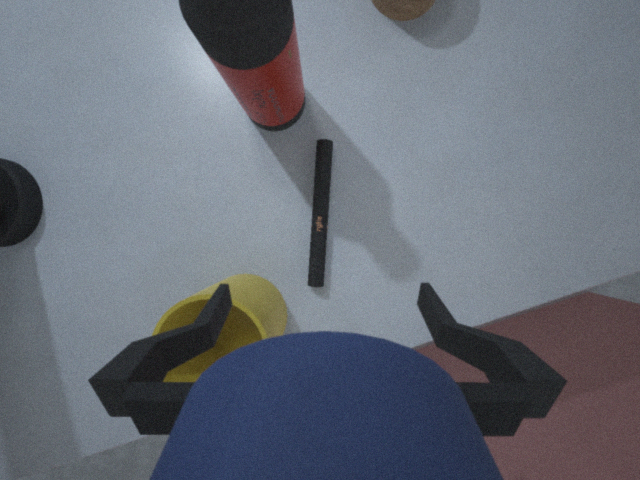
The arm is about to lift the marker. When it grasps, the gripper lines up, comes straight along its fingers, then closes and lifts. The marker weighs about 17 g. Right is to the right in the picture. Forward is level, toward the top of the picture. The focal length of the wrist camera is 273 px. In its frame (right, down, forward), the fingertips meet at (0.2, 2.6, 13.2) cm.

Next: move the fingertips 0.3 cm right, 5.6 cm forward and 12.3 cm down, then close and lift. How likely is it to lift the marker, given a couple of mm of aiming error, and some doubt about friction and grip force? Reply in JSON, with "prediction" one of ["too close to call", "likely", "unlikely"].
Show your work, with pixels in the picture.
Open fingertips: (277, 203) and (376, 202)
Their height above the table: 2.1 cm
Way in: clear.
Between the pads: nothing. They close 0.3 cm short of it.
Answer: {"prediction": "unlikely"}
